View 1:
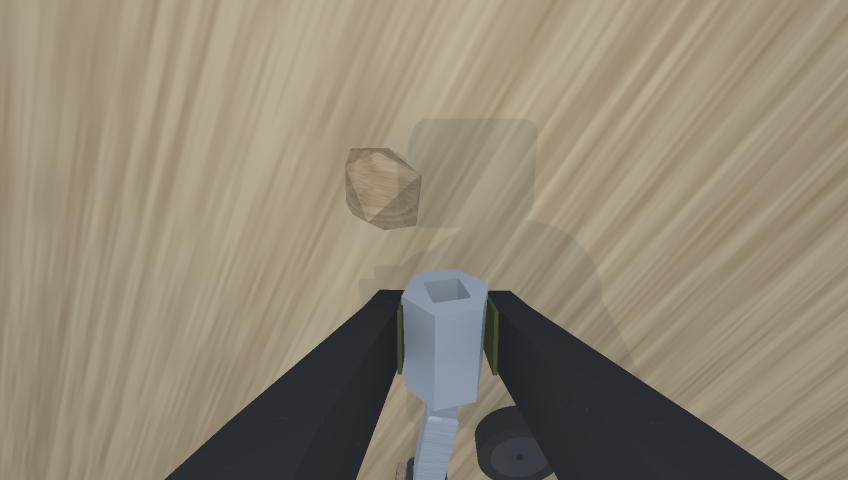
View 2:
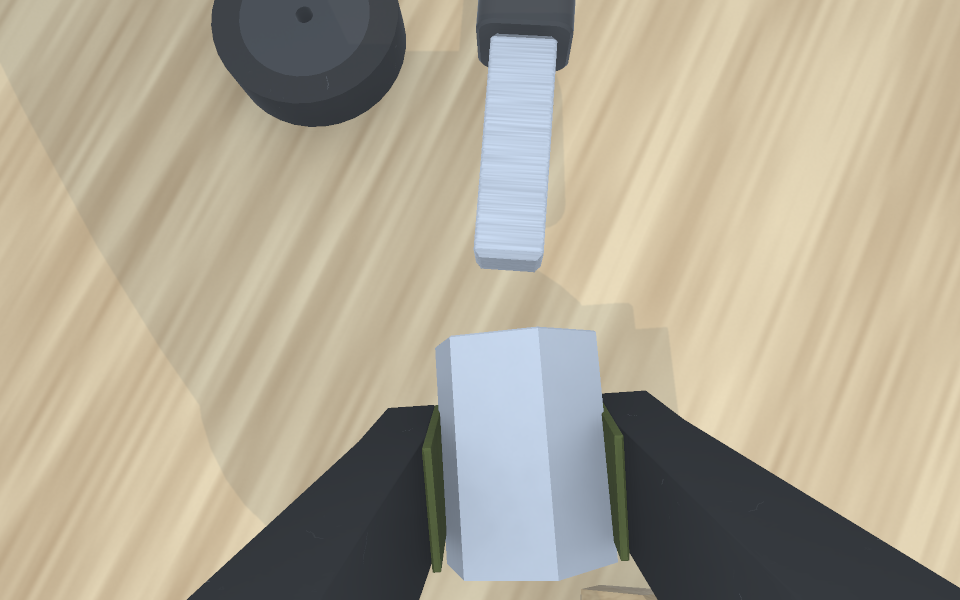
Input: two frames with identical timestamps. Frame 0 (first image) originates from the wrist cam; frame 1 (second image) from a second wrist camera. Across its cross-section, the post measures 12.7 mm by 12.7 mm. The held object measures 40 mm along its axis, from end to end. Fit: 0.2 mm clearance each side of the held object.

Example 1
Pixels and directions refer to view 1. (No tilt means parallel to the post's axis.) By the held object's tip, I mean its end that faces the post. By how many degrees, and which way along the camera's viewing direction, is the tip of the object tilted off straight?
2.4° away from the camera
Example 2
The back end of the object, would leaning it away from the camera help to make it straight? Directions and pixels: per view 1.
Yes
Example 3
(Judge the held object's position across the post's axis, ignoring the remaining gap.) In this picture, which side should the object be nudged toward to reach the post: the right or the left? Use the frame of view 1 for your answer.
It should be nudged toward the right.
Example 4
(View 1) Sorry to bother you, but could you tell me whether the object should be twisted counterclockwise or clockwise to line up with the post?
Clockwise
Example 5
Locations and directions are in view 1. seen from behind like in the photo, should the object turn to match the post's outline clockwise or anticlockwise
clockwise
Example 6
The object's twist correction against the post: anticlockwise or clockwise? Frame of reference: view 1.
The twist correction is clockwise.
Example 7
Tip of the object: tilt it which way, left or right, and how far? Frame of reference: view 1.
7.9° to the left
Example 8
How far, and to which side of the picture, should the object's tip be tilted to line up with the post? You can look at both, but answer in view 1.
7.9° to the left
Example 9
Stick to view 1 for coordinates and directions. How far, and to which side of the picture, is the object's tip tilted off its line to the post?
7.9° to the right
